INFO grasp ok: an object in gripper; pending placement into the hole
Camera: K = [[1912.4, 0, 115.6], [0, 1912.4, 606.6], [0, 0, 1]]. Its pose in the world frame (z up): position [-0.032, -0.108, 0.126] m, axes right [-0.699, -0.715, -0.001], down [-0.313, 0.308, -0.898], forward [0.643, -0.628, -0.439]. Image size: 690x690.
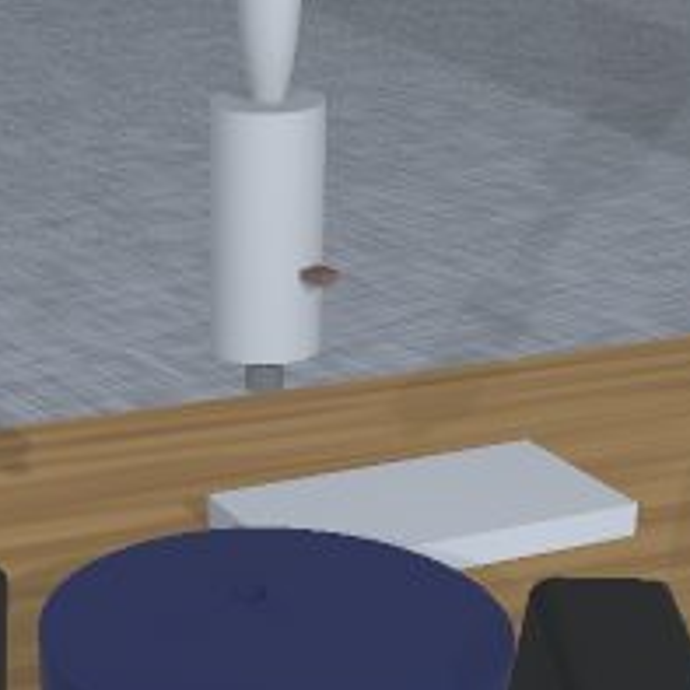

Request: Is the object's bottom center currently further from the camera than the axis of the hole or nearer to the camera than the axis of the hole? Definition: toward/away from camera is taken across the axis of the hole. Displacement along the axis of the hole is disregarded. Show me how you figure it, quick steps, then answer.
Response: Bottom at [264, 387], hole at [248, 592]
Gap along the axis ≈ 26.4 mm
Pushed straight in, it lands at [258, 570]
Its miss has a component of 23.1 px further from the camera
Scale that way ≈ 3.15 px/mm
Offset = 23.1 / 3.15 = 7.3 mm
Answer: Further

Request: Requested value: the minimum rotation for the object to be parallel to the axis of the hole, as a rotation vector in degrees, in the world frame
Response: [2, 0, 0]

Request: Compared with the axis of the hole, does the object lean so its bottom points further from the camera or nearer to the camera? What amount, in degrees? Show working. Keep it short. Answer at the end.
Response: Bottom at [264, 387]
30 mm back along its center line: [267, 159]
If it were straight, that would be at [272, 157]
The difference has a component of 2.0 px nearer to the camera
At about 1.84 px/mm, that's 2.0 / 1.84 = 1.1 mm
Its rear end leans asin(1.1 / 30) = 2° that way, so its bottom points further from the camera
Answer: Further, 2 deg

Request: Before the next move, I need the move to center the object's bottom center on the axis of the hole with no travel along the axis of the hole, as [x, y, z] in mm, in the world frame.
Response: [-3.9, 6.3, 0.0]

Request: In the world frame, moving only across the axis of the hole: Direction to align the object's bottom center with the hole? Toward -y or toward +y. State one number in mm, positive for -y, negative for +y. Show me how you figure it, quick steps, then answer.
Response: Move to the right ≈ -1.2 mm, along [-0.75, -0.66, 0.00]
Move further from the camera ≈ -7.3 mm, along [0.66, -0.75, 0.00]
y: -1.2 × -0.66 + -7.3 × -0.75 = 6.3 mm
Answer: -6.3

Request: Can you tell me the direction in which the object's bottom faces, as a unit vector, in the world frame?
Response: [0.01, -0.04, -1.00]

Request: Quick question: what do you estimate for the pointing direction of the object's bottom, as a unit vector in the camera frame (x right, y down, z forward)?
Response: [0.03, 0.88, 0.47]

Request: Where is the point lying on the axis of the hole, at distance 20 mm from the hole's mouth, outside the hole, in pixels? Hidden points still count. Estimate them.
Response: [253, 453]
